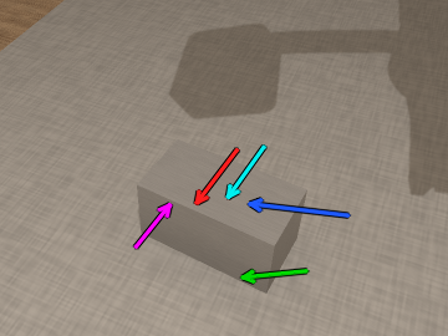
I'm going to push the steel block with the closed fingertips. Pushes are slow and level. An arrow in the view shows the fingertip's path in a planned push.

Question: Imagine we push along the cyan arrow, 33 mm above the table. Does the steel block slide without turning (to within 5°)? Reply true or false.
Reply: true

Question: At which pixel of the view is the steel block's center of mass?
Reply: (219, 212)

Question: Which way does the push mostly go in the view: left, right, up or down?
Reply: down

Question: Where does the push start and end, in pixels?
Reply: From (264, 146) to (228, 196)
